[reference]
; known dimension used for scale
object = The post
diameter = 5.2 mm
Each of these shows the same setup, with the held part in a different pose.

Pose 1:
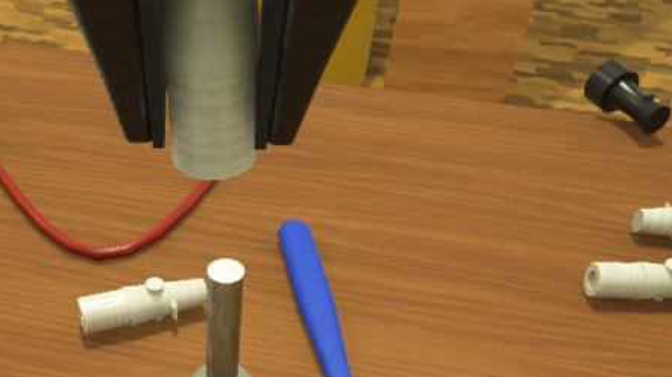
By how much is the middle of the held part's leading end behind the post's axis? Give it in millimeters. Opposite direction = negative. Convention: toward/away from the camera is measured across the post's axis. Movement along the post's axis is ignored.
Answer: 0.3

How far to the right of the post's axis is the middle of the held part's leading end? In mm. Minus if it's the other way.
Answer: -2.0

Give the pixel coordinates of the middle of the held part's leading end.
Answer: [214, 158]

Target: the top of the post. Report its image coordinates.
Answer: [225, 270]

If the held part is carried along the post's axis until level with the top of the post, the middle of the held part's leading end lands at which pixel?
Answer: [212, 269]

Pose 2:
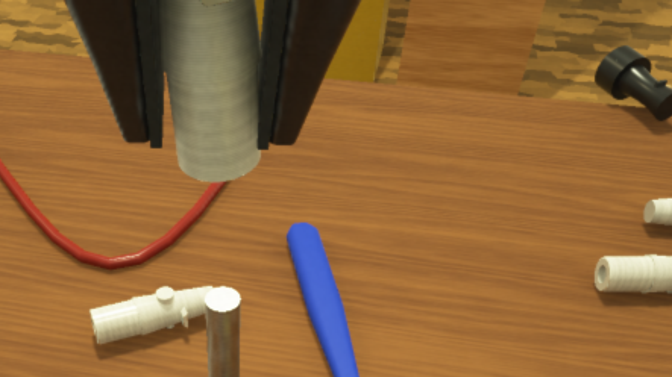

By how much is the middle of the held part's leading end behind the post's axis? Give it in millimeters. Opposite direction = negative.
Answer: 1.2

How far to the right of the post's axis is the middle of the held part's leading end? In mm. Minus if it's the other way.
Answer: 0.0

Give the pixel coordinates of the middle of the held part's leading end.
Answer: [219, 158]

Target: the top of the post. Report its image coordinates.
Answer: [222, 298]

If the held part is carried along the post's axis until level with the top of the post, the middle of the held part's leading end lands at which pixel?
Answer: [222, 293]

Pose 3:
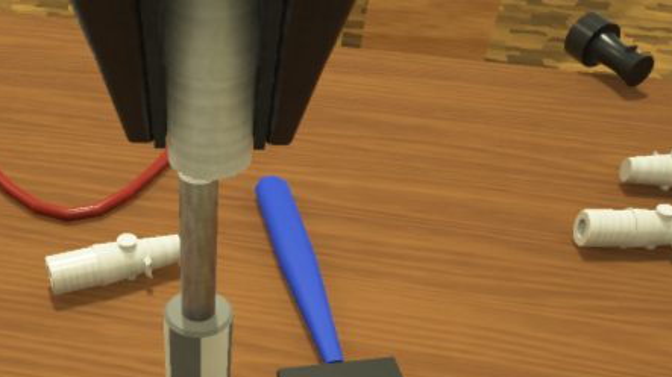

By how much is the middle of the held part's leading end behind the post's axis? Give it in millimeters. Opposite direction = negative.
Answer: -0.5

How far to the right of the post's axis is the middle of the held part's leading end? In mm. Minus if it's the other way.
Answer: 1.4

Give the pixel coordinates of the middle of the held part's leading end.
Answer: [209, 158]

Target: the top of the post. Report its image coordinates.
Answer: [198, 172]

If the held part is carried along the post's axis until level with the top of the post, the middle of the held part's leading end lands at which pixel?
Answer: [209, 175]

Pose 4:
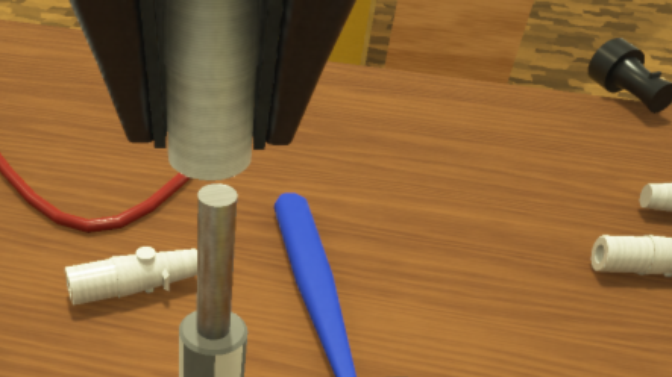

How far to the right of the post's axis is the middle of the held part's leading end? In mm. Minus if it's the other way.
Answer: -1.1

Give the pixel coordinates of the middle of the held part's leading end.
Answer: [209, 158]

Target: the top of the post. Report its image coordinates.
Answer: [217, 195]

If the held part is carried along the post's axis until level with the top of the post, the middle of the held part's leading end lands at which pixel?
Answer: [208, 194]

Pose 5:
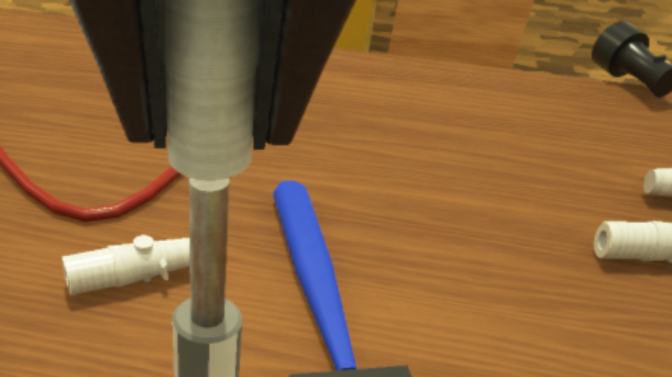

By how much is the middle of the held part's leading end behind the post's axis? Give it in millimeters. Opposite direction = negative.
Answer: 0.0

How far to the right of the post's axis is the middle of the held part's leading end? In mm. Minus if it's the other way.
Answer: 0.0

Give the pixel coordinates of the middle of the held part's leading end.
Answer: [209, 158]

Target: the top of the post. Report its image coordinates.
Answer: [209, 179]

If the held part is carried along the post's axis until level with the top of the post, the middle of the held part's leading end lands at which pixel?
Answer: [209, 179]

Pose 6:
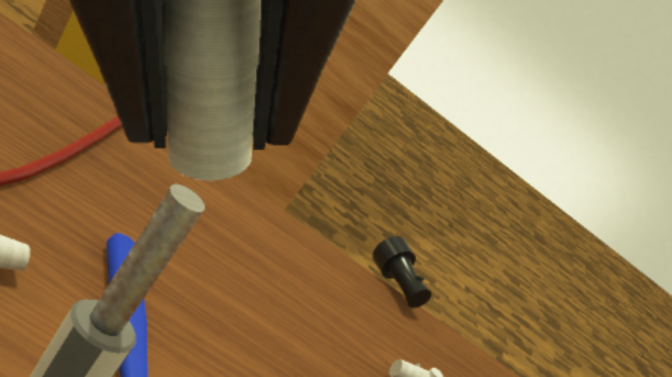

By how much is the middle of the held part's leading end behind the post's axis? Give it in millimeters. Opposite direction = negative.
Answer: 1.1

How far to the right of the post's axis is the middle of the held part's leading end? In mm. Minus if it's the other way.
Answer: -0.4

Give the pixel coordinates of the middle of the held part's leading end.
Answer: [209, 158]

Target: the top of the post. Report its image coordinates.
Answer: [187, 198]

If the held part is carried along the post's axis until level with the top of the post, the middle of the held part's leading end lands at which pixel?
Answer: [187, 192]

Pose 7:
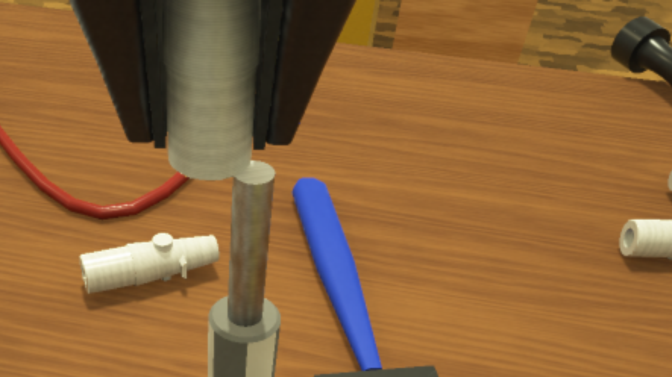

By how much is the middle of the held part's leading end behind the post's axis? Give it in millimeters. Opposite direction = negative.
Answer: 2.5

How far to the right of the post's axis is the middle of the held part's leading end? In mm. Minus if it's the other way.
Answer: -5.6

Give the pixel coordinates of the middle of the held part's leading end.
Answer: [209, 158]

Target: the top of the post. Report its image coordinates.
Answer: [254, 172]

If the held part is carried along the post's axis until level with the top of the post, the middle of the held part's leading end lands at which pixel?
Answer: [209, 159]

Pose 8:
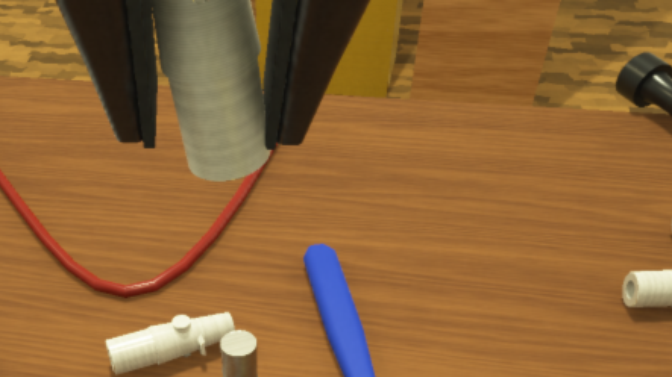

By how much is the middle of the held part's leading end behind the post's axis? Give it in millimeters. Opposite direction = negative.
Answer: 8.5

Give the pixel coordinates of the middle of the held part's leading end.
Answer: [229, 158]

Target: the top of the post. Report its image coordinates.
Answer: [238, 343]

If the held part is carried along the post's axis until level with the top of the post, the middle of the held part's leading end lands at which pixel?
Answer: [236, 302]
